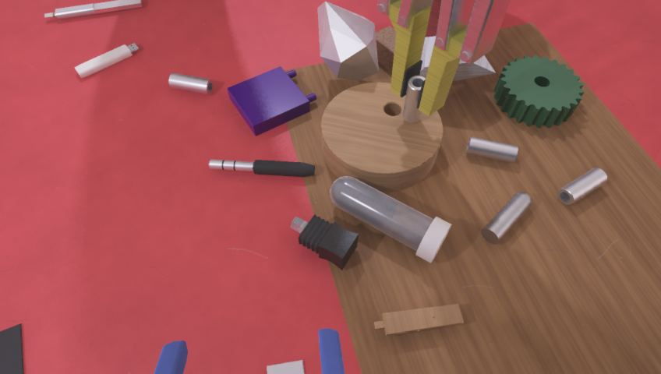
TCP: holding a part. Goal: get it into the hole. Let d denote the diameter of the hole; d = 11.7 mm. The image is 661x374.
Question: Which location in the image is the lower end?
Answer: (411, 115)
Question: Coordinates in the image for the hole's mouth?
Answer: (392, 108)
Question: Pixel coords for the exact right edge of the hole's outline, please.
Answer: (401, 110)
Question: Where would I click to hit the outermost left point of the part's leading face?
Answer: (402, 114)
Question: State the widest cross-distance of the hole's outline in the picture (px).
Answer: 18 px
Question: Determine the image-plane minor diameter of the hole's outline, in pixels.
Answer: 13 px
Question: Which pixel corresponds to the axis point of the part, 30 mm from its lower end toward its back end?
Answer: (418, 82)
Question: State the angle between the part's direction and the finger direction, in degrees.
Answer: 8°
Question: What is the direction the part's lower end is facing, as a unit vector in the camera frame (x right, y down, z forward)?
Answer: [0.04, 0.49, 0.87]
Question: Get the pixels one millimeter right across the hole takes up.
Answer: 1.5
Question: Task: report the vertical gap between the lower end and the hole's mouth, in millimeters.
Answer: 3.4 mm
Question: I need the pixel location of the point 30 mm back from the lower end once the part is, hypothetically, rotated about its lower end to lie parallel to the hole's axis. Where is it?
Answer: (419, 79)
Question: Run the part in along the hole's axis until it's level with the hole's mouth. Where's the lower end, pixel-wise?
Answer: (410, 119)
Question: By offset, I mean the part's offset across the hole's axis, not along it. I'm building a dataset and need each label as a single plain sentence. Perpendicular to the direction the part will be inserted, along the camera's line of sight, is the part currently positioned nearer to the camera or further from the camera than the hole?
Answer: It is positioned nearer to the camera.
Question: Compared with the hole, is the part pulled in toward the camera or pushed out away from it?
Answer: Pulled in
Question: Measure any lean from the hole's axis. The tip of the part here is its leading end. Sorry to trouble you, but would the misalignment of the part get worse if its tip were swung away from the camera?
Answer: Yes
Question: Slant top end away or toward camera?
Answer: away
